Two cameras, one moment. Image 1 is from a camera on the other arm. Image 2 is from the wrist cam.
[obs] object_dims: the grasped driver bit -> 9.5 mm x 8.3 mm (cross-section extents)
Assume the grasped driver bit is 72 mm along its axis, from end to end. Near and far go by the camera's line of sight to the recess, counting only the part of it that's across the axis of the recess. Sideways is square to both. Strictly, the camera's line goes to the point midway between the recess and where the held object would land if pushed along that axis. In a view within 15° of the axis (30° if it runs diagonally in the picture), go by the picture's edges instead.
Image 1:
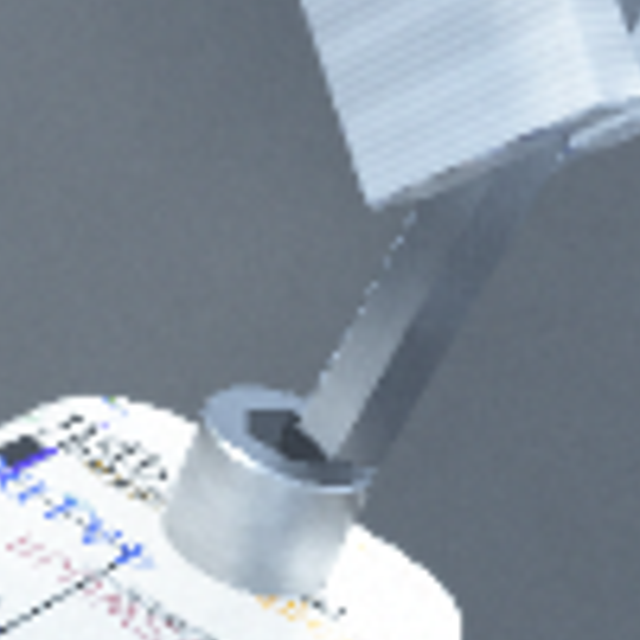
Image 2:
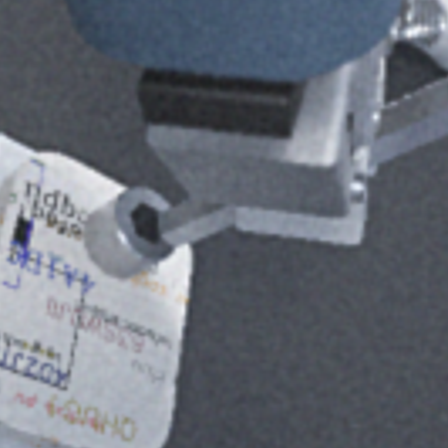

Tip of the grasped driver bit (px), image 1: (339, 440)
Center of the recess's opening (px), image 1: (292, 435)
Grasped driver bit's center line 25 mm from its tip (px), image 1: (469, 211)
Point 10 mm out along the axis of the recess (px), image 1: (331, 342)
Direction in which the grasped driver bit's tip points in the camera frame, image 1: [-0.38, 0.73, 0.56]
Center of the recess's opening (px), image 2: (148, 223)
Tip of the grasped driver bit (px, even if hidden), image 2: (171, 228)
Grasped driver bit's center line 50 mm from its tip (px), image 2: (361, 143)
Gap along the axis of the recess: 2.1 mm
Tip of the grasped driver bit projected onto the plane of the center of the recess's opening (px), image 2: (164, 232)
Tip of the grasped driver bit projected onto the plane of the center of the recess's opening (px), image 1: (331, 459)

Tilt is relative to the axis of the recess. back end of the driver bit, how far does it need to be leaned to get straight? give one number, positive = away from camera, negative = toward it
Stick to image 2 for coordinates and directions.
-4°

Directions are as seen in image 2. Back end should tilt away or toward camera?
toward

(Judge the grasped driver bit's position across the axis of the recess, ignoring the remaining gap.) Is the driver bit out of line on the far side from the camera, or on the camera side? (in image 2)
On the far side from the camera, 2.9 mm.

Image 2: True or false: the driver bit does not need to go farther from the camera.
True

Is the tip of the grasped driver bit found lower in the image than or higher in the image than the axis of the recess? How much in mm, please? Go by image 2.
Lower, 3.3 mm

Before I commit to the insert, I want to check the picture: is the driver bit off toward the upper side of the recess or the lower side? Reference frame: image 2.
It's off toward the lower side in the picture.

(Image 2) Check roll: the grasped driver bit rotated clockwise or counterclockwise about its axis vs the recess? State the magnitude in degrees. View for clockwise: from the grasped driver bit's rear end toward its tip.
Clockwise, 11°

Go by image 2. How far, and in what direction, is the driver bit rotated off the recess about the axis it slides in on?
11 degrees clockwise

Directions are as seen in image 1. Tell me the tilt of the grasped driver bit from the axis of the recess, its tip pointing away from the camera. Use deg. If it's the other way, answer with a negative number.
+2
